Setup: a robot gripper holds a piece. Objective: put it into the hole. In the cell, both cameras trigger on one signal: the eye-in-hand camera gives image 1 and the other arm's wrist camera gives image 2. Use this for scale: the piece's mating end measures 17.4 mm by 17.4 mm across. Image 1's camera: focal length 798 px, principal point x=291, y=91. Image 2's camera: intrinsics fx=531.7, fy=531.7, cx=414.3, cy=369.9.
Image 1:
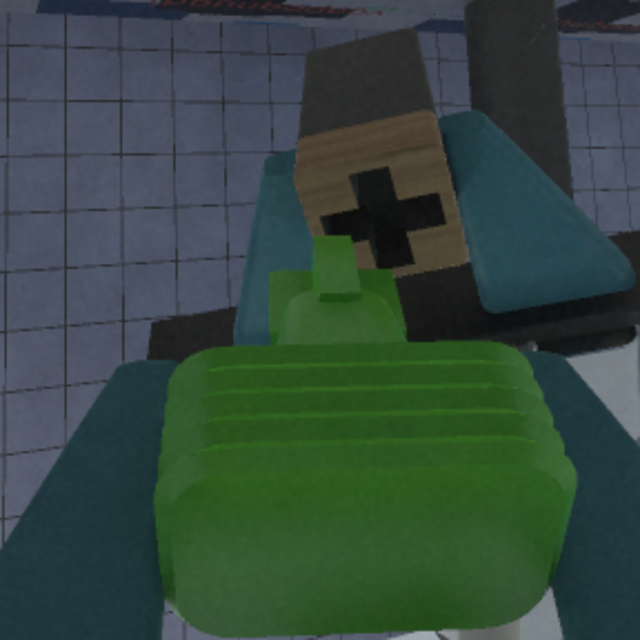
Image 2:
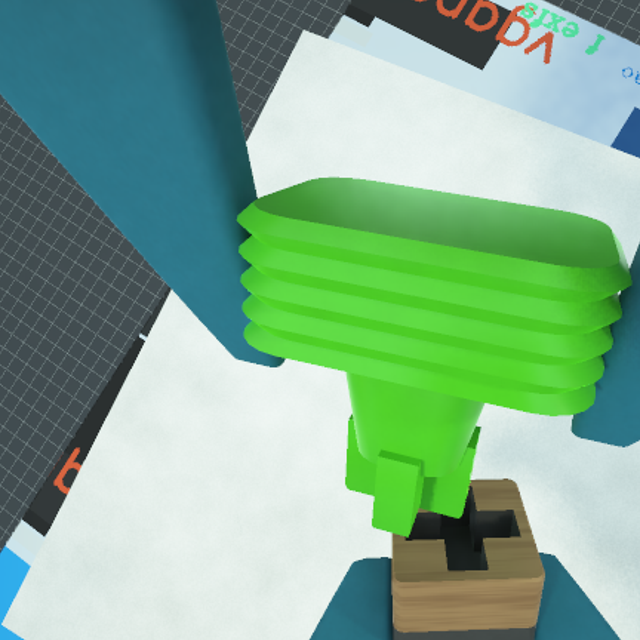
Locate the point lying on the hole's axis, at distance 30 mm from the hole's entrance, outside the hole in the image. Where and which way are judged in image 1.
x=394, y=371
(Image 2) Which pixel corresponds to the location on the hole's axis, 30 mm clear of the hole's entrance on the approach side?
x=471, y=359
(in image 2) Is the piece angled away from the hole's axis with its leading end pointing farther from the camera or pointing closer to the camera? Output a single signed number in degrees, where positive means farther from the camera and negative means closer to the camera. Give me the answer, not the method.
0
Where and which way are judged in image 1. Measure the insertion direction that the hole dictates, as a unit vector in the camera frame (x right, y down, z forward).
[0.06, -0.44, 0.90]
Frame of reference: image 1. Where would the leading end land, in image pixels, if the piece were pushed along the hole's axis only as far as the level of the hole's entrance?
x=330, y=244
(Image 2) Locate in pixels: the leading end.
x=406, y=492
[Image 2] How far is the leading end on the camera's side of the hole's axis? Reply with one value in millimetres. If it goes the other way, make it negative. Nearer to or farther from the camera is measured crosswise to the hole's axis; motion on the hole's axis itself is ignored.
3
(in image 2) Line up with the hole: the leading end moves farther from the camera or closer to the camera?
farther
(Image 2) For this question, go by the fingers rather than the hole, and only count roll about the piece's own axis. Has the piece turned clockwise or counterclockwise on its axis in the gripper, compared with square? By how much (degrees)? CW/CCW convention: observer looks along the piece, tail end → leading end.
0°
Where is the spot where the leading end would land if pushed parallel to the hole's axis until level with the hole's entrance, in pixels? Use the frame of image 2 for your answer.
x=407, y=537
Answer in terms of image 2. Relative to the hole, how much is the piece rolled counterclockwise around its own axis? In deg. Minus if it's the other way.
-17
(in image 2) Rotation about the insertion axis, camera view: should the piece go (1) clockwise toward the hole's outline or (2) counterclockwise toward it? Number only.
2
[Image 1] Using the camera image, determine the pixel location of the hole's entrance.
x=382, y=220
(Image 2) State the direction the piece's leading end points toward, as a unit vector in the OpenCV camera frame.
[-0.10, 0.87, 0.49]
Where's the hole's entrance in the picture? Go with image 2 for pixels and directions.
x=461, y=524
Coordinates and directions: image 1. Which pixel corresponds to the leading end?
x=329, y=283
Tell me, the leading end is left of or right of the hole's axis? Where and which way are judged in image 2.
left
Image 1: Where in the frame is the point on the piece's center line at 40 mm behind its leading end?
x=364, y=548
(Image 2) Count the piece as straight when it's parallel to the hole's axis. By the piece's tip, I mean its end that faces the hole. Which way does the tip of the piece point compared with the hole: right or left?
Left
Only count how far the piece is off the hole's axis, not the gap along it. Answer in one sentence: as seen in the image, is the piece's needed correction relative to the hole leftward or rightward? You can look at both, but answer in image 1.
Its needed correction is rightward.
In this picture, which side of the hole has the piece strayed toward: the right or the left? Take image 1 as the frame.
It has strayed toward the left.
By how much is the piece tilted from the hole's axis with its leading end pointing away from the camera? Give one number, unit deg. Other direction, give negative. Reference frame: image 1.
1
